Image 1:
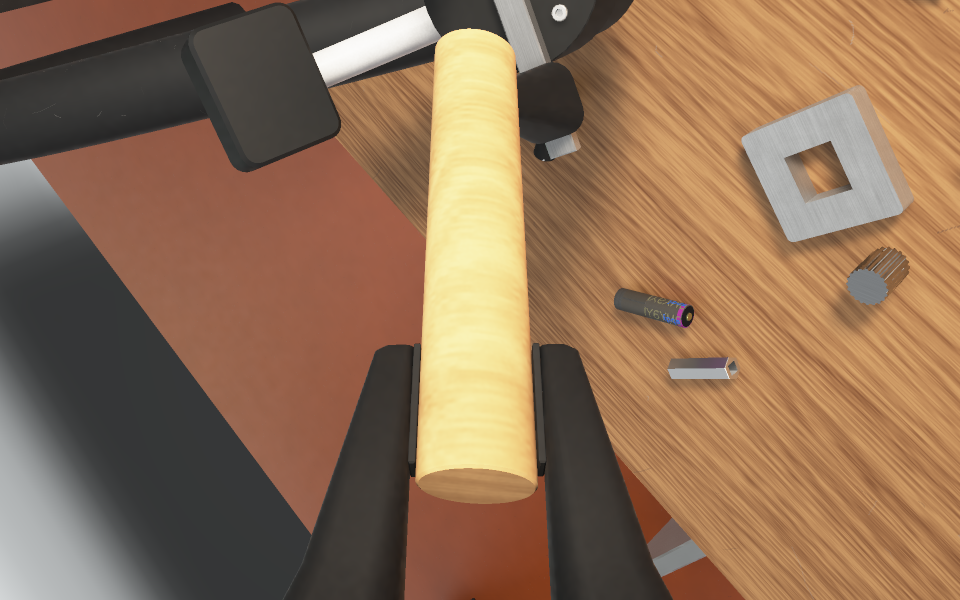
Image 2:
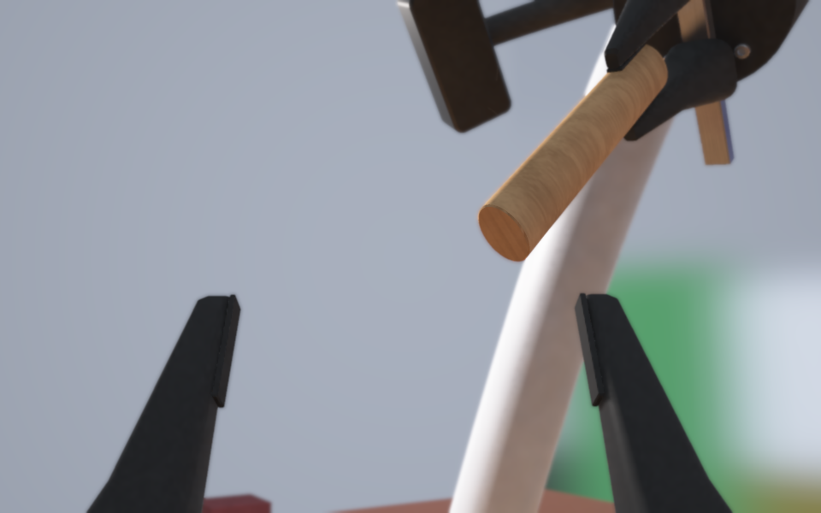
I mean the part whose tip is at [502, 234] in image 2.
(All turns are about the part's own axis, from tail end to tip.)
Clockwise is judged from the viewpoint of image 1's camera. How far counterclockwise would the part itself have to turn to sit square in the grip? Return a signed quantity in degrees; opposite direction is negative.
+15

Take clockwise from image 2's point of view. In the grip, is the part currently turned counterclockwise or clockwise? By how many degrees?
counterclockwise, 15°
